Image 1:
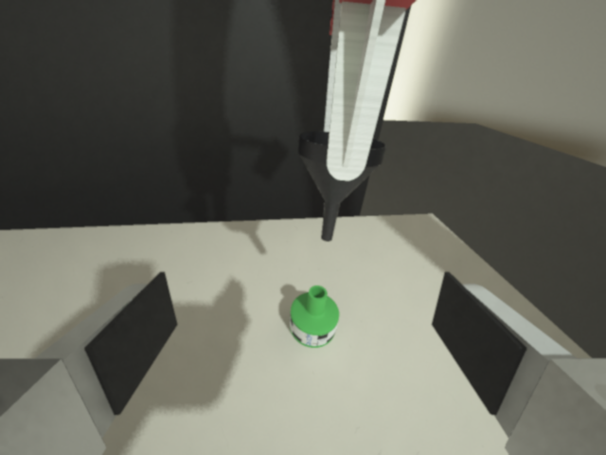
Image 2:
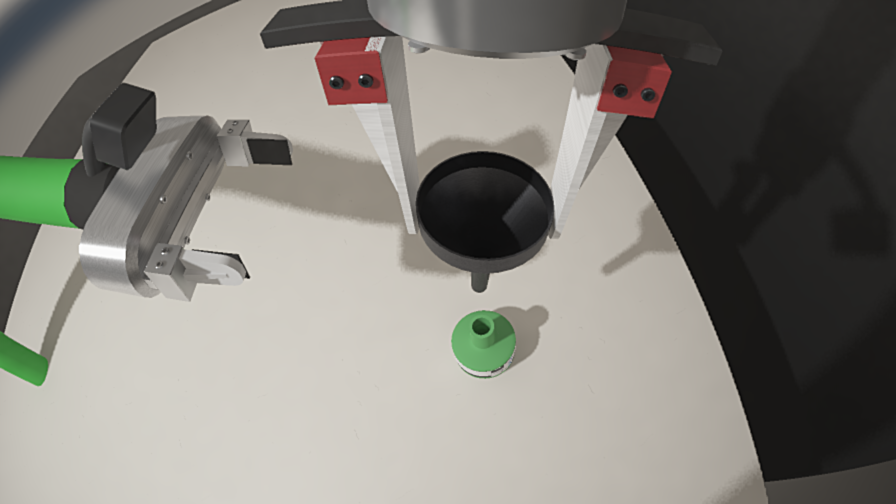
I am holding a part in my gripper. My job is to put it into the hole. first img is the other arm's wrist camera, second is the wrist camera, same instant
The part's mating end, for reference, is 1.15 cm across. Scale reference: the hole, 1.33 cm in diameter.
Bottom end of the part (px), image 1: (326, 238)
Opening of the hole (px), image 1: (318, 292)
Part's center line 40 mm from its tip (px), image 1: (333, 192)
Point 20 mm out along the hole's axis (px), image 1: (320, 277)
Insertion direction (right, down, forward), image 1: [-0.07, 0.81, 0.58]
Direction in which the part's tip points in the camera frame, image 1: [-0.09, 0.86, 0.50]
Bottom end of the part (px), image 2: (479, 285)
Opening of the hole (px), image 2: (481, 326)
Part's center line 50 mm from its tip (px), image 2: (482, 236)
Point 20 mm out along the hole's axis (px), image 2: (479, 315)
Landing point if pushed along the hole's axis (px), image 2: (484, 326)
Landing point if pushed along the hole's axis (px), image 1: (318, 290)
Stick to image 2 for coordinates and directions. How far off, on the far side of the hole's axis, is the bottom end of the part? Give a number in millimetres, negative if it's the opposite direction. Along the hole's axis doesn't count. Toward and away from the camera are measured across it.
0
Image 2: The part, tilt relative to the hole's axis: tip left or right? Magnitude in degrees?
Left, 5 degrees
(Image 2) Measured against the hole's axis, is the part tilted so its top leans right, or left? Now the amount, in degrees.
Right, 5 degrees
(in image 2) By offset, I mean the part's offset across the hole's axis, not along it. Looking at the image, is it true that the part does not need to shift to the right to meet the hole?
Yes
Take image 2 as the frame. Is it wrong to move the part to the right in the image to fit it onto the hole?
Yes
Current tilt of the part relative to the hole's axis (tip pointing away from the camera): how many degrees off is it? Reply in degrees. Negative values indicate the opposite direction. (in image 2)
1
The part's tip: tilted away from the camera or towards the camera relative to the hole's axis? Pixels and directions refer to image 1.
Towards
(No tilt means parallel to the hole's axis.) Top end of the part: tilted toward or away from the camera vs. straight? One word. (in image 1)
away
